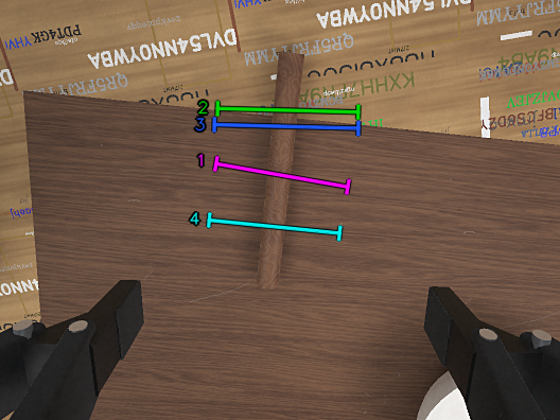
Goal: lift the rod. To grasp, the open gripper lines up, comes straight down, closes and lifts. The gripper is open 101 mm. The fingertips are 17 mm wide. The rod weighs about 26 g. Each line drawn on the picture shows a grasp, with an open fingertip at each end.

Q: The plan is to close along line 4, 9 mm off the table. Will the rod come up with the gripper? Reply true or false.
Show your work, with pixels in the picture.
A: Open fingertips: (209, 220) and (339, 233)
Way in: clear.
The fingers overlap it by 9 mm from their tips.
Width at the pads: 17 mm
Once gripped, the pads press on it about 5° from head-on.
Weight: about 26 g
Center of mass: (278, 177), 40 mm horizontally from the middle of where it's gripped
The pads can hold that.
Answer: true
